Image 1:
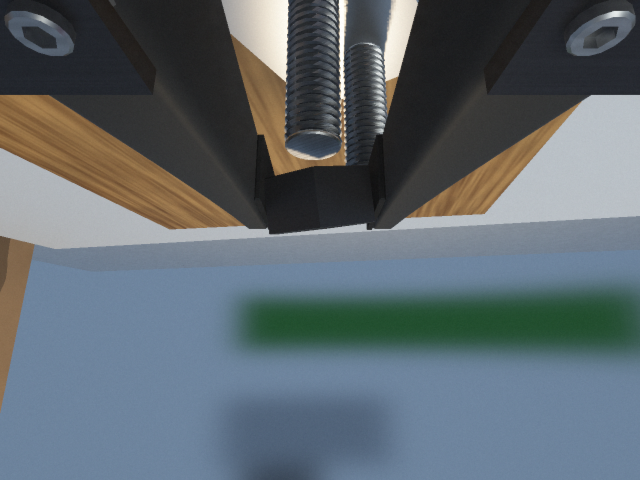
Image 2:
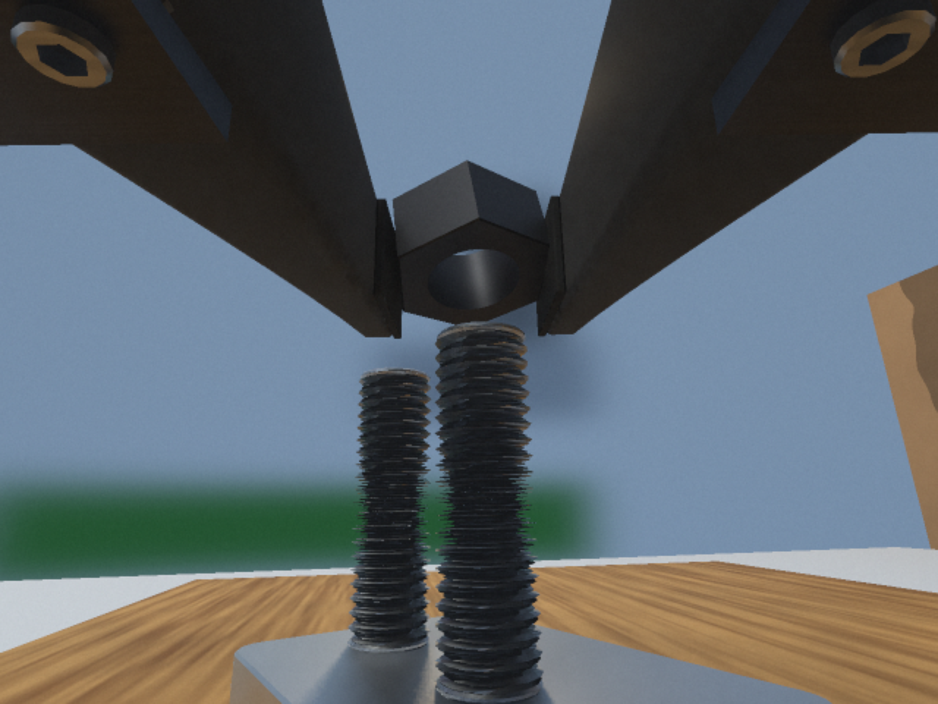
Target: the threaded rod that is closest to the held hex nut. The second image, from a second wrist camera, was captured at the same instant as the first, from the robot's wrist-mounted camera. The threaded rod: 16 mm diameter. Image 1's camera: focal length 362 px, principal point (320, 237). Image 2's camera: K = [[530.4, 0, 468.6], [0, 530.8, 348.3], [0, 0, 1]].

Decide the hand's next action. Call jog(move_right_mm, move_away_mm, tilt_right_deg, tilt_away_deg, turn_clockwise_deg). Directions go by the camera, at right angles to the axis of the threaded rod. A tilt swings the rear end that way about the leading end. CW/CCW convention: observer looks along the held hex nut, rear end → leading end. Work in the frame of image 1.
jog(-1.0, 2.1, -7, -15, 0)
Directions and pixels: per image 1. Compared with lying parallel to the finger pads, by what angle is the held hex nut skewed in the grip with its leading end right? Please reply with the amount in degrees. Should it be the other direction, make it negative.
-7
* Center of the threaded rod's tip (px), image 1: (313, 147)
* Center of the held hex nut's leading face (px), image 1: (316, 176)
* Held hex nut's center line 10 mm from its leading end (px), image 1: (321, 214)
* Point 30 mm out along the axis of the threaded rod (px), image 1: (312, 256)
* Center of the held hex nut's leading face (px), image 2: (473, 281)
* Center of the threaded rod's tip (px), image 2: (481, 335)
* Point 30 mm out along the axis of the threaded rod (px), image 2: (477, 185)
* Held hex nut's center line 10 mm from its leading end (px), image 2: (466, 239)
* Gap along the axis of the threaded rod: 9 mm
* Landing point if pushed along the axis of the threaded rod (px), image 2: (475, 332)
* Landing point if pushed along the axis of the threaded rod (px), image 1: (316, 144)
